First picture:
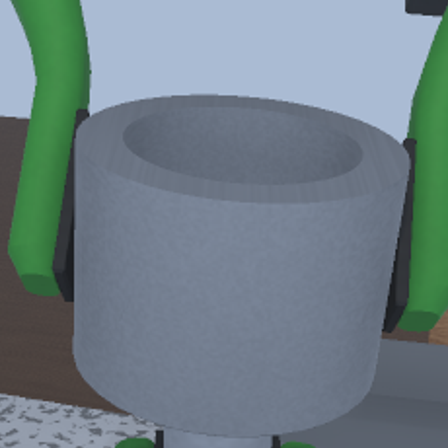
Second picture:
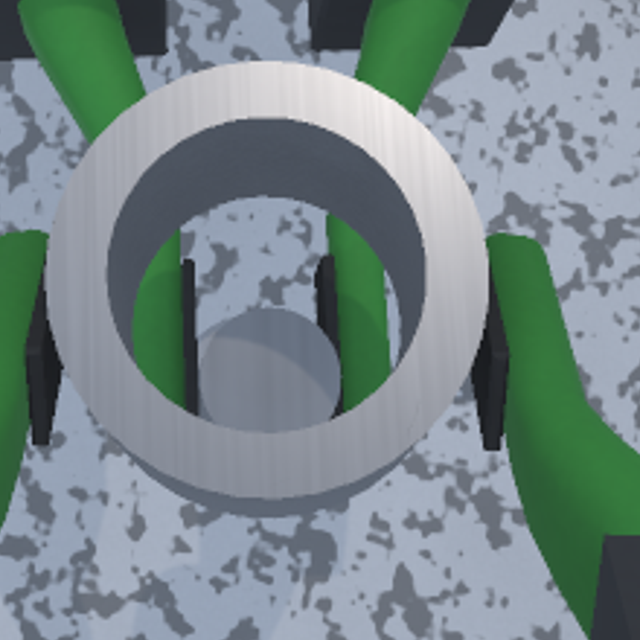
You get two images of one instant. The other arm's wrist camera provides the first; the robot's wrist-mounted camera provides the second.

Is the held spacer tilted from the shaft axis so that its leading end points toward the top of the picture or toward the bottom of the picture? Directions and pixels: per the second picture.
Down
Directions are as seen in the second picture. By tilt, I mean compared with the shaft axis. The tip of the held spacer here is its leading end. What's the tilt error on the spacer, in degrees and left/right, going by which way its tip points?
3.2° right
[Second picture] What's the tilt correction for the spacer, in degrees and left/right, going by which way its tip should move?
3.2° left
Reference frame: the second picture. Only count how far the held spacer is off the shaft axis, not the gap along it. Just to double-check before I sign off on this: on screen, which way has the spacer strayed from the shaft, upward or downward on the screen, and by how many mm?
Upward, 3.5 mm
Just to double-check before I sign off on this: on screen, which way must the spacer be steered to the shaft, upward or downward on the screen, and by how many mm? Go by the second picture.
Downward, 3.5 mm
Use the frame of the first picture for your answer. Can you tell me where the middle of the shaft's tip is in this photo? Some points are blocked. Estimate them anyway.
[219, 370]
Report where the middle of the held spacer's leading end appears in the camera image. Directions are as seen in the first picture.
[224, 355]
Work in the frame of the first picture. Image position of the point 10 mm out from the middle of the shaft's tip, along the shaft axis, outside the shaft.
[222, 268]
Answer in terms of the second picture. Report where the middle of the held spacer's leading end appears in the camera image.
[265, 326]
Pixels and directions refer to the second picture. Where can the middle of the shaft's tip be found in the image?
[270, 378]
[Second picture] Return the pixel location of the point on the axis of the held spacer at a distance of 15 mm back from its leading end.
[266, 285]
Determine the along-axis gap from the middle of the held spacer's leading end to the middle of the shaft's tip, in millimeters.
3.1 mm
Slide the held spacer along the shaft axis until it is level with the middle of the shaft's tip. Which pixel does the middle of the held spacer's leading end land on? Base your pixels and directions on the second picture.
[263, 329]
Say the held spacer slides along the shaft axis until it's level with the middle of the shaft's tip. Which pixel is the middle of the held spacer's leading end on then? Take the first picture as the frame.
[223, 386]
